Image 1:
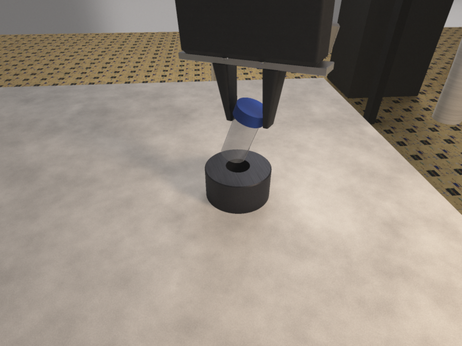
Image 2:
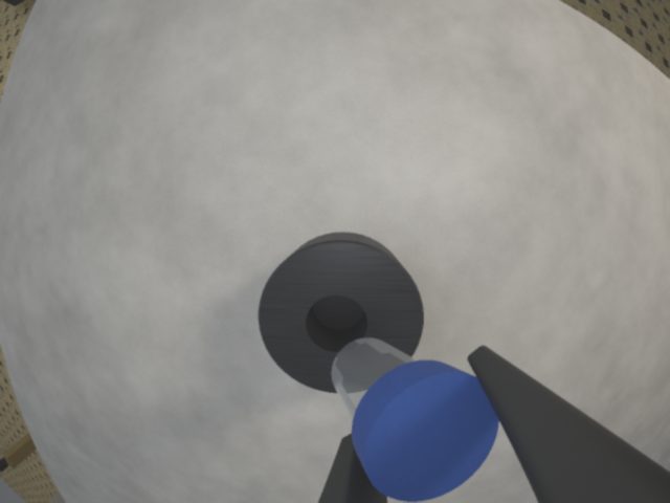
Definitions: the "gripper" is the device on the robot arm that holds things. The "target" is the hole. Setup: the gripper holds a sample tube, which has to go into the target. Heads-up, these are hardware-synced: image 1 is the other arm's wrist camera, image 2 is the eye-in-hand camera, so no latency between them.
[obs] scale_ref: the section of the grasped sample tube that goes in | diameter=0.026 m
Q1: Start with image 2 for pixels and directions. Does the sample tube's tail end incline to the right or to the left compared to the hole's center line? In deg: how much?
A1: right, 12°
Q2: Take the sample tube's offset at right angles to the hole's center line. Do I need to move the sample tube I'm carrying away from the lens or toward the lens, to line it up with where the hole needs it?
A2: I need to move it toward the lens.
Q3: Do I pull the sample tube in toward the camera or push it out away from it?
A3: Pull it in toward the camera, 9.5 mm.
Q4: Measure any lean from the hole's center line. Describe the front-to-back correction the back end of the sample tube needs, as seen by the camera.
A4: Leaning away from the camera
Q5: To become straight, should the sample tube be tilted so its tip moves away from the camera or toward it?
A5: It should be tilted so its tip moves toward the camera.
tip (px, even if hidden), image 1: [232, 154]
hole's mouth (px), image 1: [237, 165]
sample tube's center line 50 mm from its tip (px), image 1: [249, 115]
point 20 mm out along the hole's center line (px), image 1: [238, 150]
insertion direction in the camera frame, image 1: [0.00, 0.81, 0.59]
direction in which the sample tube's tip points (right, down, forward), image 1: [-0.30, 0.69, 0.66]
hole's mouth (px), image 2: [336, 324]
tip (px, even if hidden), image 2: [365, 370]
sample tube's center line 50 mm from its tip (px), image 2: [420, 426]
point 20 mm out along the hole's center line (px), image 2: [334, 344]
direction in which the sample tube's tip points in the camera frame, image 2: [-0.16, 0.10, 0.98]
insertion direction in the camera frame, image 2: [0.05, -0.15, 0.99]
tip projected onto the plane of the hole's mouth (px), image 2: [363, 344]
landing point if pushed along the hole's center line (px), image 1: [232, 172]
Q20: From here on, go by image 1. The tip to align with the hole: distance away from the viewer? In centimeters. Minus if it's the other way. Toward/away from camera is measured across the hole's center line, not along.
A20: 1.41
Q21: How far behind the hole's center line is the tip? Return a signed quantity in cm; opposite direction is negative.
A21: -1.41
